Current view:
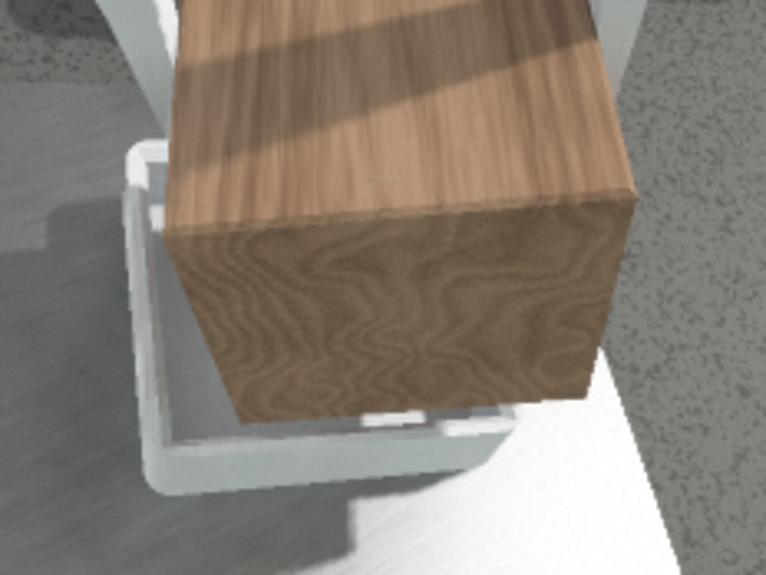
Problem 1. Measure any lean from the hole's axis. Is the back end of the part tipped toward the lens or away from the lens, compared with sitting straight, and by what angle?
Toward the lens, 7°
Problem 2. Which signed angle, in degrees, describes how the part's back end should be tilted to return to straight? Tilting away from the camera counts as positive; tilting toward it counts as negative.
+7°
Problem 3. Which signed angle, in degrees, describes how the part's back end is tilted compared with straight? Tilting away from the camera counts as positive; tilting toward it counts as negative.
-7°
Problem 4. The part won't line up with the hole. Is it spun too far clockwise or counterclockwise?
It's spun 8° too far clockwise.
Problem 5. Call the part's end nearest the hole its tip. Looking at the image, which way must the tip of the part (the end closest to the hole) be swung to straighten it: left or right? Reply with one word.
left
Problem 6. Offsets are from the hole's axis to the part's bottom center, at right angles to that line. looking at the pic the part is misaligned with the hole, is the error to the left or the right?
to the right
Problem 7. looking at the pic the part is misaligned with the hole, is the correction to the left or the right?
to the left
